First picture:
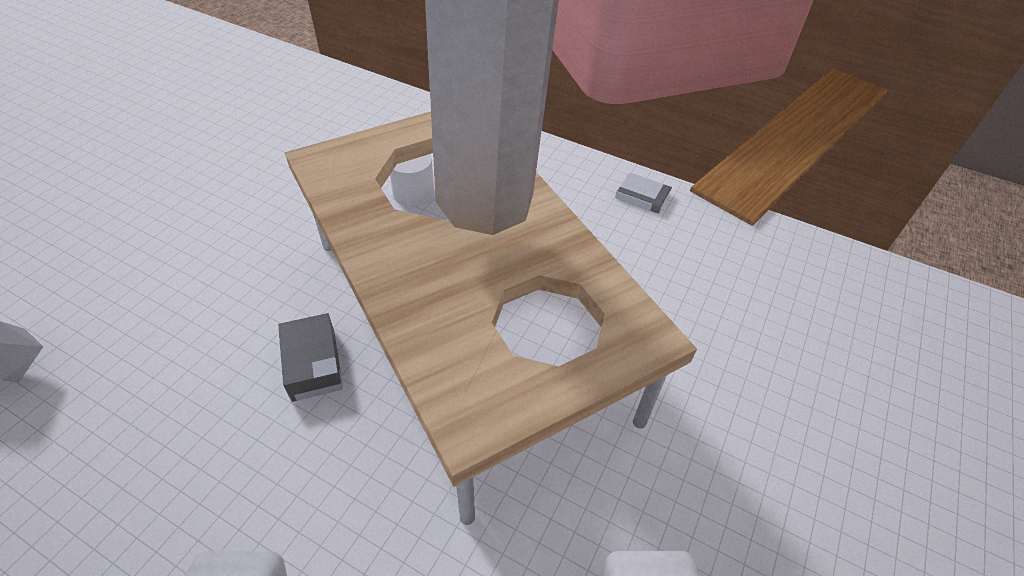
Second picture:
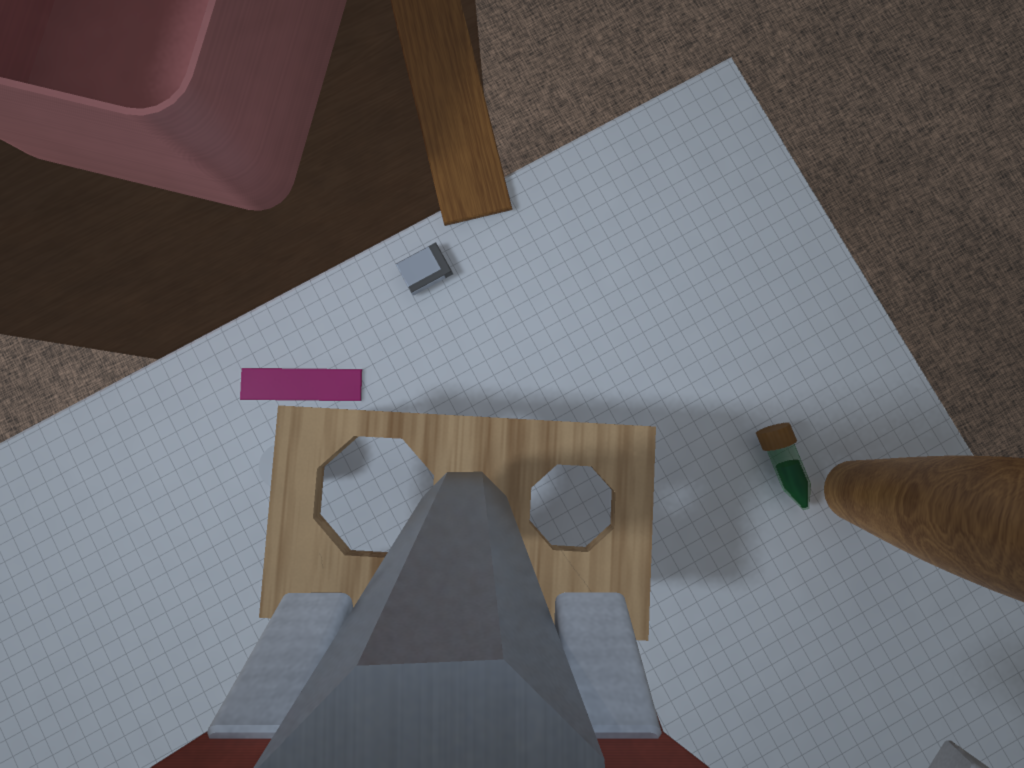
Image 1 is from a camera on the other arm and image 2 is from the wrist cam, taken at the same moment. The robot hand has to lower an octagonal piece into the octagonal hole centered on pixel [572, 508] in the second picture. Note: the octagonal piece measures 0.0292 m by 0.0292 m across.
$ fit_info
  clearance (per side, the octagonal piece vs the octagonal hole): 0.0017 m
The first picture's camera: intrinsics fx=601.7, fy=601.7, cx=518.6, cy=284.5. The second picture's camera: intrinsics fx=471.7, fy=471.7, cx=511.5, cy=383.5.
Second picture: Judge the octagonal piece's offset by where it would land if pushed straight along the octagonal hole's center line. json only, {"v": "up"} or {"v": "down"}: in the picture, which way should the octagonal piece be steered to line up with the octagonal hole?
{"v": "down"}
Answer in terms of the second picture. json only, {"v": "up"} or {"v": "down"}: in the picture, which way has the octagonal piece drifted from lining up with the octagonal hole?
{"v": "up"}
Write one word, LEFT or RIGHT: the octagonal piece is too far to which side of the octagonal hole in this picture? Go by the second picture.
LEFT
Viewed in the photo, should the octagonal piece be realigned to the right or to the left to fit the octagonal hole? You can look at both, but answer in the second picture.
Right
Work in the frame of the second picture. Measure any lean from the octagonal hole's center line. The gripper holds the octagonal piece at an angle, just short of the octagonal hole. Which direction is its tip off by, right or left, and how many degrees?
Left, 5 degrees
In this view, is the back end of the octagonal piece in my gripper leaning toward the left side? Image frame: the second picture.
No
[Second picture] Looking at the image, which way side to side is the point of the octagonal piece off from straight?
Left
